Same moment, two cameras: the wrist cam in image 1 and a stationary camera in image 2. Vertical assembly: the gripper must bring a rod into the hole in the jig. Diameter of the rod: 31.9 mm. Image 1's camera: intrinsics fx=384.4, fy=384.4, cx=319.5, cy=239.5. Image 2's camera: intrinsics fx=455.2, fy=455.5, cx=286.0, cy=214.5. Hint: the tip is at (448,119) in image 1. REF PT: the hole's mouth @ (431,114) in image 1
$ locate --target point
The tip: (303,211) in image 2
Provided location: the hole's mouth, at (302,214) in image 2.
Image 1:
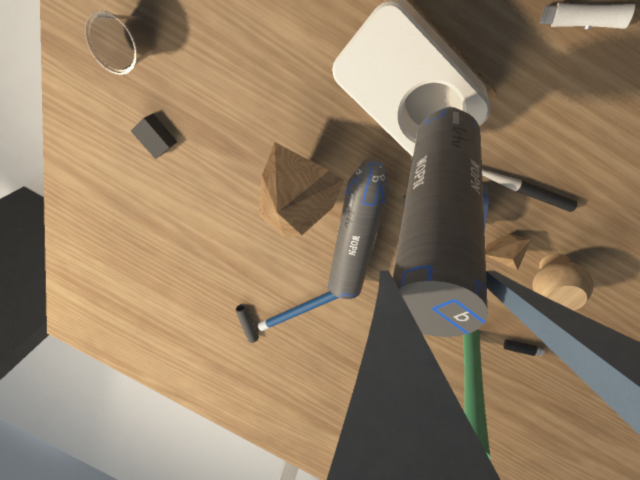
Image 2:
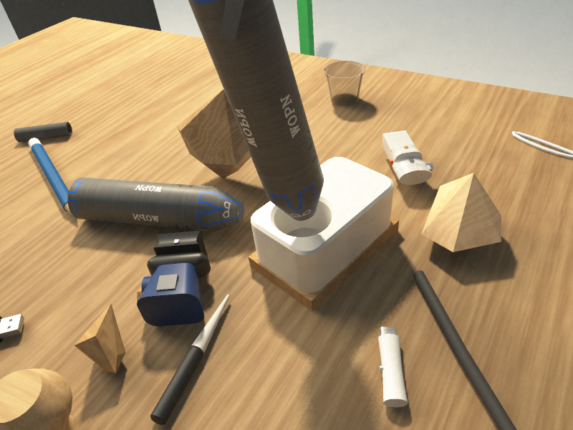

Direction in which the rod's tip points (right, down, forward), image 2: [0.27, 0.72, 0.64]
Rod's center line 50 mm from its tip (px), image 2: (278,138)
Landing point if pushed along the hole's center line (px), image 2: (304,225)
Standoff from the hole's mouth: 10.8 mm
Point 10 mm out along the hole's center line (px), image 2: (301,201)

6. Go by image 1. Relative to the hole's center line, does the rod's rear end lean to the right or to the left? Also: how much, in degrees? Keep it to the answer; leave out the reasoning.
Left, 0.3°

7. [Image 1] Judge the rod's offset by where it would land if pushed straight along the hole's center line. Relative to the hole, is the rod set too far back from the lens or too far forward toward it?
Too far forward toward the lens, 0.9 mm.
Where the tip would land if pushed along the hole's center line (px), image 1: (449,113)

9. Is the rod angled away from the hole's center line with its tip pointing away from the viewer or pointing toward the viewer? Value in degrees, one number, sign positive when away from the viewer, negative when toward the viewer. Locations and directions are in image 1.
-10.9

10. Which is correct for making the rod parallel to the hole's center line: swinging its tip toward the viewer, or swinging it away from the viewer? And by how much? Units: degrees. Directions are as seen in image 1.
Away, 10.9°
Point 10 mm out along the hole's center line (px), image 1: (430,120)
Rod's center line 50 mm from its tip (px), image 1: (445,172)

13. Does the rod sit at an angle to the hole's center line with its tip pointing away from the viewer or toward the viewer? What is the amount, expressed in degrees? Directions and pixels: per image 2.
Toward, 0.6°
